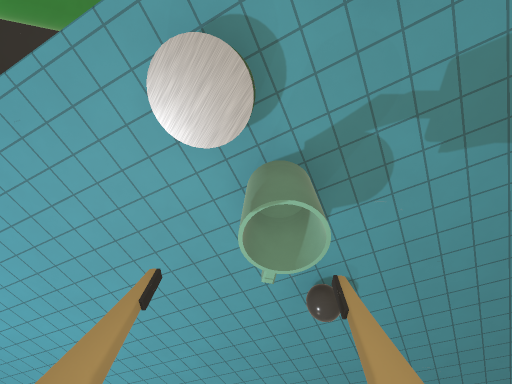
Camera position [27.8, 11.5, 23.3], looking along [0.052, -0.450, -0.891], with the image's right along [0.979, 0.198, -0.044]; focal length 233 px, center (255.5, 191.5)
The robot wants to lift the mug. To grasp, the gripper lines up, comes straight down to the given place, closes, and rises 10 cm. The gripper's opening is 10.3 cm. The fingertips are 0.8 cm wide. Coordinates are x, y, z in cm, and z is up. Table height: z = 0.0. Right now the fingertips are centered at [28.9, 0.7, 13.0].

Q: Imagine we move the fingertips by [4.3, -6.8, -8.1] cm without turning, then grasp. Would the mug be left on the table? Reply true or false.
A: true

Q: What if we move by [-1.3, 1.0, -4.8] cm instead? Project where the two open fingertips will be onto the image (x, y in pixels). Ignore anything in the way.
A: [170, 213] and [304, 216]

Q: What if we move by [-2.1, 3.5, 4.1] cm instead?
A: [64, 279] and [338, 289]
